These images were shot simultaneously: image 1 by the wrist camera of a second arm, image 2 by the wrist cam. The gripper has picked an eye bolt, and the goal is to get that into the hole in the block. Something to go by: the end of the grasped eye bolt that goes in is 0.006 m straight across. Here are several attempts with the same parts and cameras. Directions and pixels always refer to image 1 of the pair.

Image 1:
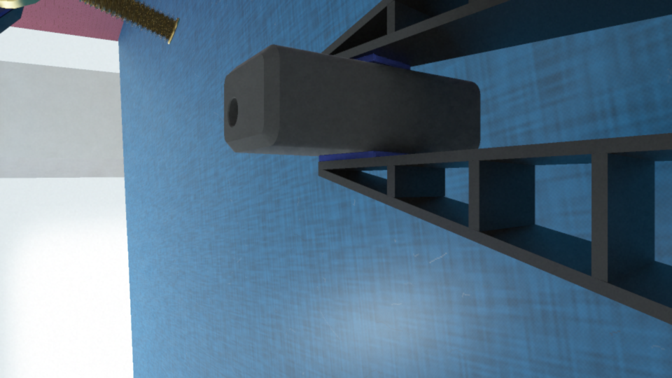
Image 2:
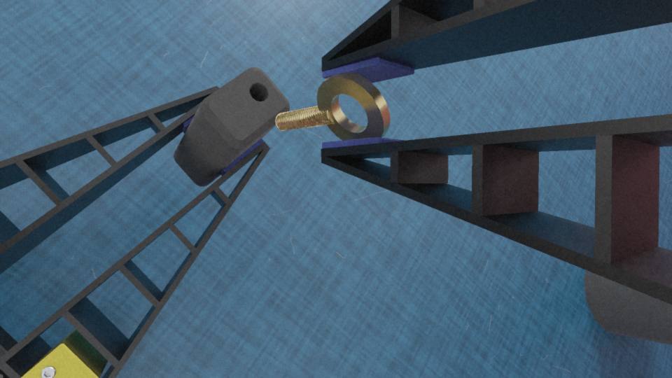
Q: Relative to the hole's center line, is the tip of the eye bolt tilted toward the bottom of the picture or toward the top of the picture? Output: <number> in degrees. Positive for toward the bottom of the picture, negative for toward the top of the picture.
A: 18
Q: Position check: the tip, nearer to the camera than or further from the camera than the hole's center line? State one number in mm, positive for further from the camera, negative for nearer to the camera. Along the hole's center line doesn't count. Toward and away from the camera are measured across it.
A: -5.7

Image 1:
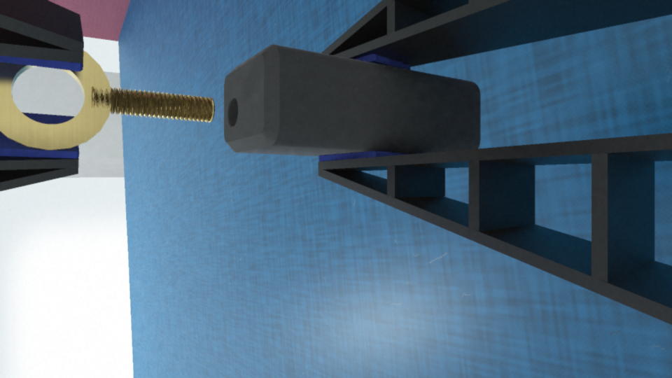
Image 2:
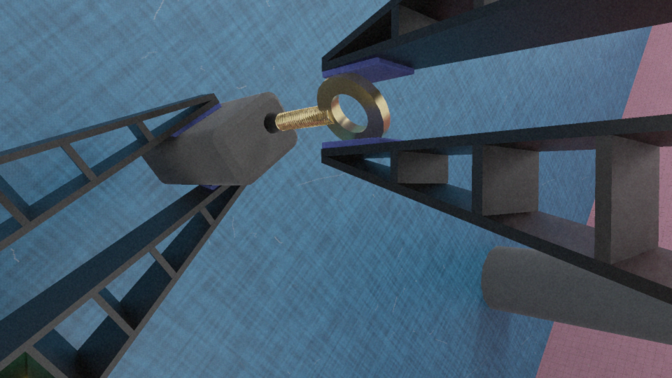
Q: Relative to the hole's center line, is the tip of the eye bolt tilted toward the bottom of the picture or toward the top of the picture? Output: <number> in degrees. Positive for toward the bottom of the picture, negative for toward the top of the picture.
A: 0
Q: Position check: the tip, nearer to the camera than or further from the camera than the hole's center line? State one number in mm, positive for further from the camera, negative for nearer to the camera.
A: 0.0
